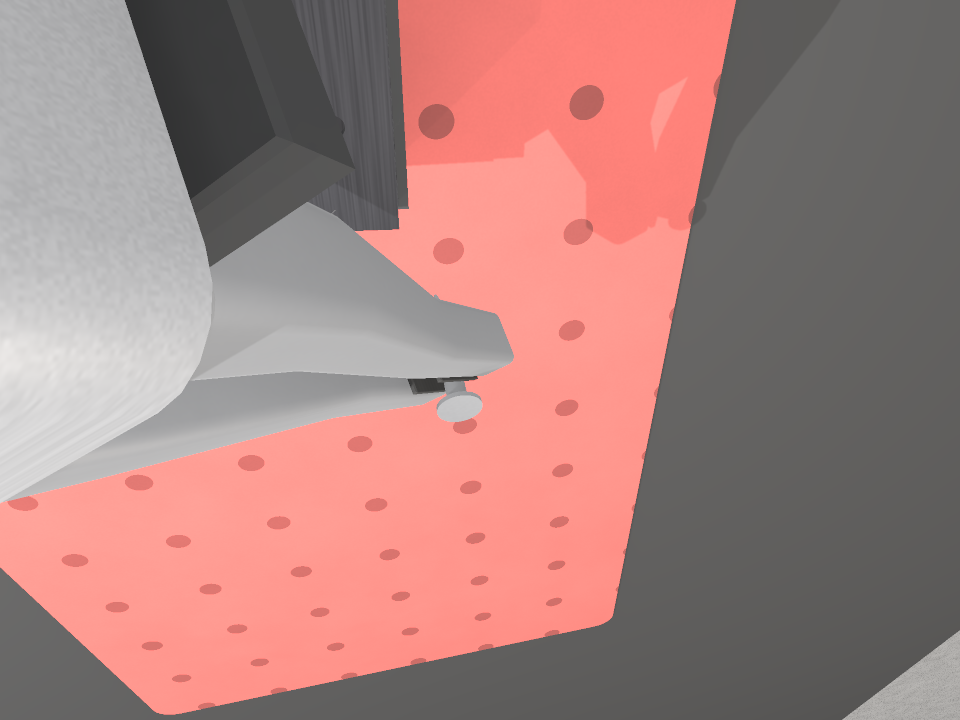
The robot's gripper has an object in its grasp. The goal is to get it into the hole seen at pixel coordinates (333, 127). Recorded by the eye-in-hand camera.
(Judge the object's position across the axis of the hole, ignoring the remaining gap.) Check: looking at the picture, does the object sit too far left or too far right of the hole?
Too far right
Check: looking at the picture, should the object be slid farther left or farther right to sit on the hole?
Farther left
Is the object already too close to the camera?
No
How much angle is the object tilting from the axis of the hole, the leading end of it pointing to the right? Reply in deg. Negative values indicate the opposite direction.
-6
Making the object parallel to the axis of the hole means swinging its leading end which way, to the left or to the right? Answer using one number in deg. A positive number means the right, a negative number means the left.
6
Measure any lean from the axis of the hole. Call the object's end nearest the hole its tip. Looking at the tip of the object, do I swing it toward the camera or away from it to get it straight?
Away
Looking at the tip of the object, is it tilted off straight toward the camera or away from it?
Toward
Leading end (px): (435, 295)
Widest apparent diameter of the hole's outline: 24 px
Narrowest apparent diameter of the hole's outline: 22 px
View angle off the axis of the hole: 25 degrees
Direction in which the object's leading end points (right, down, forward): [-0.19, -0.78, 0.60]
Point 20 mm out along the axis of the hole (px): (327, 174)
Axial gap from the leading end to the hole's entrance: 13 mm
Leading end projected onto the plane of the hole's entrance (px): (432, 262)
